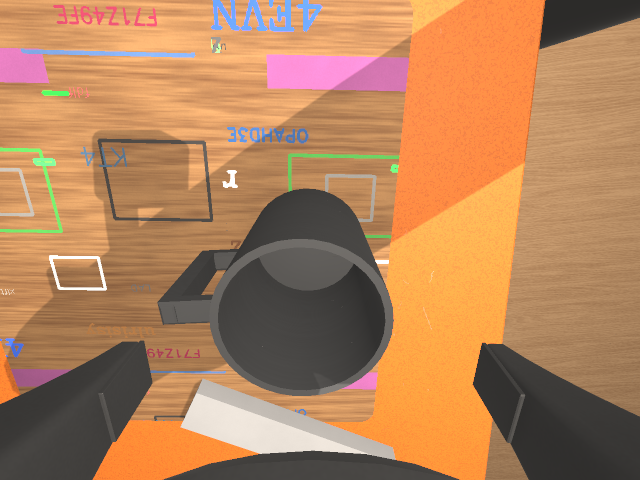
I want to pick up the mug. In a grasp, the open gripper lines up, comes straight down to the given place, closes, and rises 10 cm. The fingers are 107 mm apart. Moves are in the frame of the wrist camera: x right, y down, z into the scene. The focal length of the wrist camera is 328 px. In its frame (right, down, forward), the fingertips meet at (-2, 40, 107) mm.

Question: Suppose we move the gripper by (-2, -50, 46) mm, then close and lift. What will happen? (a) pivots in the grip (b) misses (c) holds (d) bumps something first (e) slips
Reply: e
